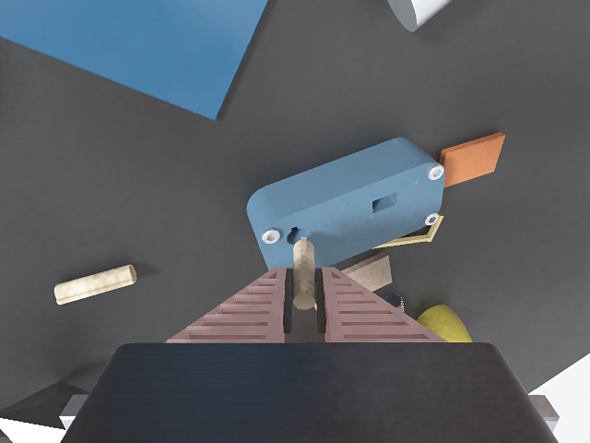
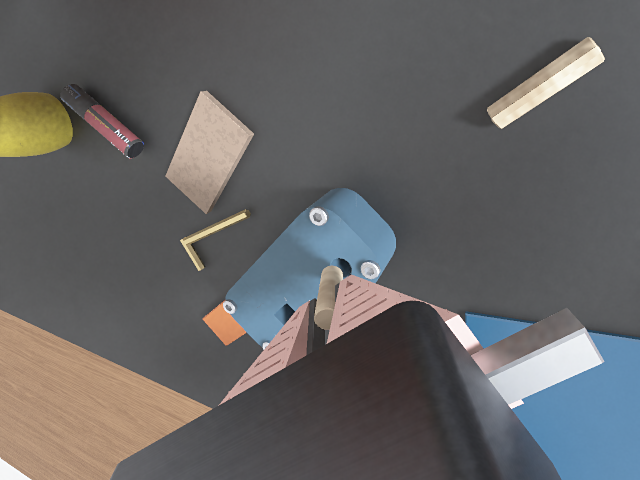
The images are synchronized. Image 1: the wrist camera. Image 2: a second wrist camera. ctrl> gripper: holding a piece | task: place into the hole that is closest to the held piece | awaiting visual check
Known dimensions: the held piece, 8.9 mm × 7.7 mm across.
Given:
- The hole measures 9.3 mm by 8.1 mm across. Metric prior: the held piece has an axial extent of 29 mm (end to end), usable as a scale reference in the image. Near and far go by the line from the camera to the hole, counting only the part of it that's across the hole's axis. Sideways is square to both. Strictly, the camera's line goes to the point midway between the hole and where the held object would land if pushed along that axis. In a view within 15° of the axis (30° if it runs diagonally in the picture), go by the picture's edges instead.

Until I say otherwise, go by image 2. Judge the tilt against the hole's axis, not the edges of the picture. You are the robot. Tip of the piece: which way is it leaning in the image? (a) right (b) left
b
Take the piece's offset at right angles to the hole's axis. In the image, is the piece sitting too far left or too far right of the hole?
Left
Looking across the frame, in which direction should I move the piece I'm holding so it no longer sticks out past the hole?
To the right.
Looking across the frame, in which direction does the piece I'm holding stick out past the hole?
To the left.
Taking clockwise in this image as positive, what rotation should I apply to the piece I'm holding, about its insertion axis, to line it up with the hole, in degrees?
-11.6°
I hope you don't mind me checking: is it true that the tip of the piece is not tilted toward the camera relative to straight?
Yes
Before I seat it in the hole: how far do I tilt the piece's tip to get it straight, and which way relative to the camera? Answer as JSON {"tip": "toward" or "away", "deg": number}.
{"tip": "toward", "deg": 15.7}
